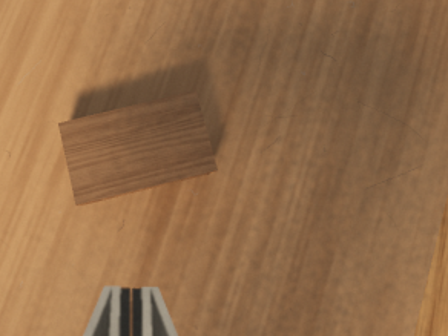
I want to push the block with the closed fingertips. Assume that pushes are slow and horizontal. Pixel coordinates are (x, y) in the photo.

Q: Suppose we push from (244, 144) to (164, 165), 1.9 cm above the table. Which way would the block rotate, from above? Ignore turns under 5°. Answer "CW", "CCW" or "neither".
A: CW

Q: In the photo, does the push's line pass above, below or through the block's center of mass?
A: Below it

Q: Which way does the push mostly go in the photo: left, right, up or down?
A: left
